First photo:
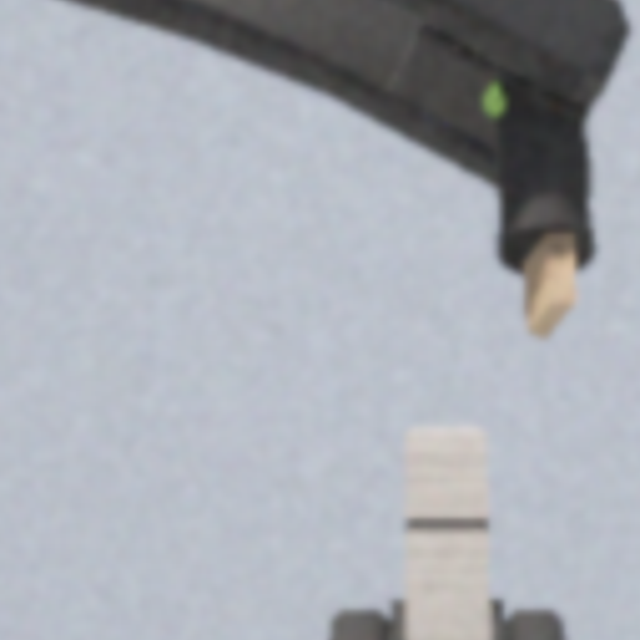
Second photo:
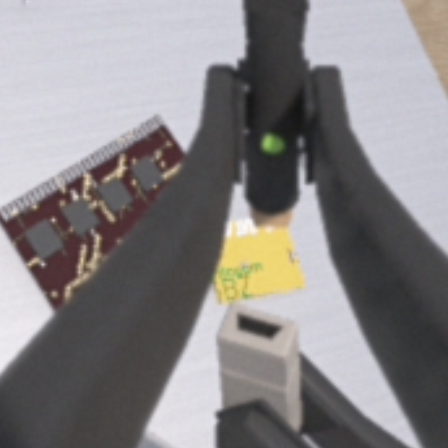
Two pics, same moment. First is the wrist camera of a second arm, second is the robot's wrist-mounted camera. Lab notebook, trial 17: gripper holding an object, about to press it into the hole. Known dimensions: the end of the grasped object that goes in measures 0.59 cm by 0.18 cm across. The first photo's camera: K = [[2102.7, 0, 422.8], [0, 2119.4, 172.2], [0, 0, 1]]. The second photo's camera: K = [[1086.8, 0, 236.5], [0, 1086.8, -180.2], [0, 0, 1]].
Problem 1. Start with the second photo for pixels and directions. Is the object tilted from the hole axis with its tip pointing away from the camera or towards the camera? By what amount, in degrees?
0.9° away
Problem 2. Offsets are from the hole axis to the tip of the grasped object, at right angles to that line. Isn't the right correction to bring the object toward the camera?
Yes
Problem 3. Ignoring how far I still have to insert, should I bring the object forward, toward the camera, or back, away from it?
I should bring it forward.
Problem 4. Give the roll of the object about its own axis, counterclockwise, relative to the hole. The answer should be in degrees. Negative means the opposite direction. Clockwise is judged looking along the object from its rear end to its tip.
19.3
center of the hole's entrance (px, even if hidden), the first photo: (445, 462)
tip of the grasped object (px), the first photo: (549, 320)
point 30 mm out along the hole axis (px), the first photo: (443, 116)
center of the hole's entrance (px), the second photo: (257, 327)
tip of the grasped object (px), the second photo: (271, 222)
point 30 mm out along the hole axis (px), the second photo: (248, 166)
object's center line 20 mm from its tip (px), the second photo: (273, 113)
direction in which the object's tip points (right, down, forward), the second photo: [0.00, 0.86, 0.51]
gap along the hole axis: 11.7 mm
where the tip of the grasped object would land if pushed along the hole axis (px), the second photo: (273, 279)
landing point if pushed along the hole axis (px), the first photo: (555, 465)
